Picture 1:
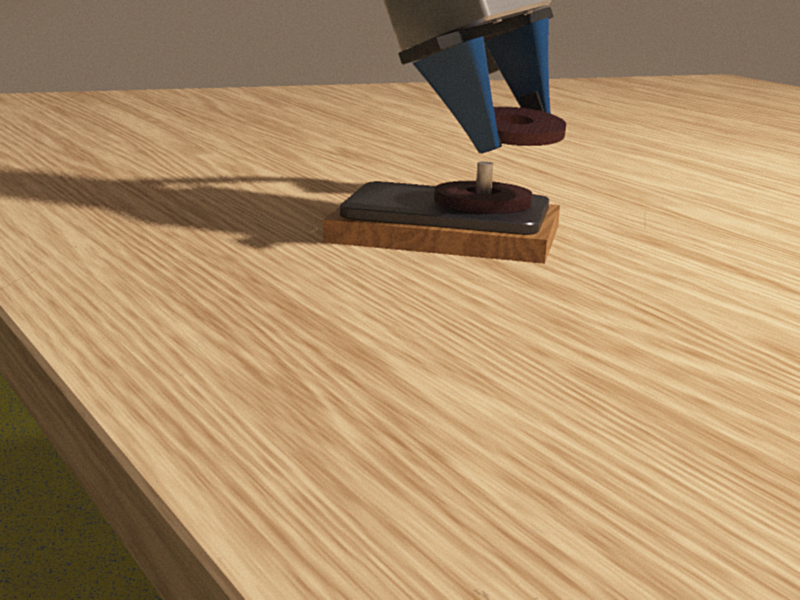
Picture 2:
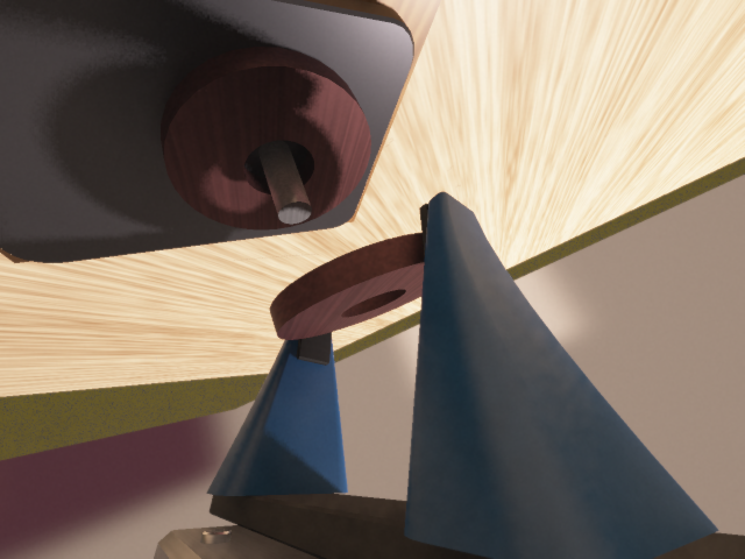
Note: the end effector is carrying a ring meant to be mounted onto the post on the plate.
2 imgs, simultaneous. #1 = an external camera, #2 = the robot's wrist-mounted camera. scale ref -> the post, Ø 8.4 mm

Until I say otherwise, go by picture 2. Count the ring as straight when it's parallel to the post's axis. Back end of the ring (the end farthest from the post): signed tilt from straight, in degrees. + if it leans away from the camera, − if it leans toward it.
6°

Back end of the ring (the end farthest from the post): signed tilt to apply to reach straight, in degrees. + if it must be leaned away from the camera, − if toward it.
-6°

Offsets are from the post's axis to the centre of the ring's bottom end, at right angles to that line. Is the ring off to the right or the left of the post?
It's off to the right.

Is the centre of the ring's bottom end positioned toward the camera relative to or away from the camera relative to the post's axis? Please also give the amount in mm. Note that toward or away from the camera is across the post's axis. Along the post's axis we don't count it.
away, 13.1 mm

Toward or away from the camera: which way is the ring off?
Away from the camera
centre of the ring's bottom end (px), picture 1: [514, 131]
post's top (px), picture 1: [485, 162]
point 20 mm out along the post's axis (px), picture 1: [487, 124]
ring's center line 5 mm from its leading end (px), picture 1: [515, 122]
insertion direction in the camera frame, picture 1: [-0.04, 0.96, 0.29]
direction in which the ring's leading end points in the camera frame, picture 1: [-0.07, 0.92, 0.39]
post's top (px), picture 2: [295, 213]
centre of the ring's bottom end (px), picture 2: [365, 282]
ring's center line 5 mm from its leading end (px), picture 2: [371, 298]
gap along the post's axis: 18.5 mm
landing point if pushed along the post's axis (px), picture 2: [342, 226]
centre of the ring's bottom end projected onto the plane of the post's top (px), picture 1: [511, 168]
